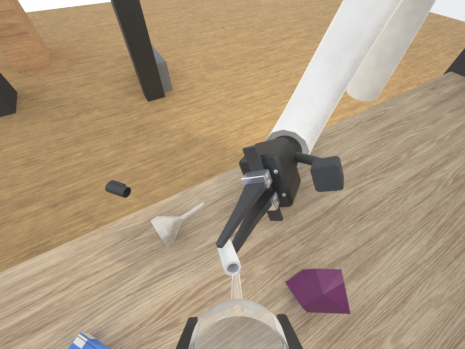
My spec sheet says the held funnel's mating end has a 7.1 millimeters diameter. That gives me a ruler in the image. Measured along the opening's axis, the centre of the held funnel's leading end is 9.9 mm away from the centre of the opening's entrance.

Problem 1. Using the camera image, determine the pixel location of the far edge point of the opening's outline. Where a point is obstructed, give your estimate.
(234, 273)
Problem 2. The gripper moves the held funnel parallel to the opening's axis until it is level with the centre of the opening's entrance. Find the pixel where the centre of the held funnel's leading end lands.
(232, 266)
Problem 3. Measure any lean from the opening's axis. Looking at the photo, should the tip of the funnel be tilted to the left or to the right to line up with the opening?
To the left.
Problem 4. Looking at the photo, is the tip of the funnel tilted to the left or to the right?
To the right.
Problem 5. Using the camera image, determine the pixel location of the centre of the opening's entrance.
(232, 268)
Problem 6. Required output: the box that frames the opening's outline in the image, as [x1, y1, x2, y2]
[226, 263, 238, 273]
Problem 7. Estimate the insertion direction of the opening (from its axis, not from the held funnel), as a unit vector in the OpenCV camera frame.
[-0.24, -0.27, 0.93]
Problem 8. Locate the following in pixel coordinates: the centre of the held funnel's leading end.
(235, 275)
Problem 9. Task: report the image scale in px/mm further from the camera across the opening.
1.0
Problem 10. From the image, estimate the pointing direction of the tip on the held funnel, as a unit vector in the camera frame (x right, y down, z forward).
[0.00, 0.01, 1.00]
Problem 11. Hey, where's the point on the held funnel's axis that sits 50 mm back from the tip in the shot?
(237, 323)
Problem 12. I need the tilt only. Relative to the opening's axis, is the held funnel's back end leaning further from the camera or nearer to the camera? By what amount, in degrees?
nearer, 20°
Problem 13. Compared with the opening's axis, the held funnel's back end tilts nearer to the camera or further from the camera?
nearer
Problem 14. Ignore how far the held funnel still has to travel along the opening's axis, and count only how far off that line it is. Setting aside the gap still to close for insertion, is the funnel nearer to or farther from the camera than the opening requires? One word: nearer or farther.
nearer
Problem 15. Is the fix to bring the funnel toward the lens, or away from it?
Away from the lens, 1.8 mm.
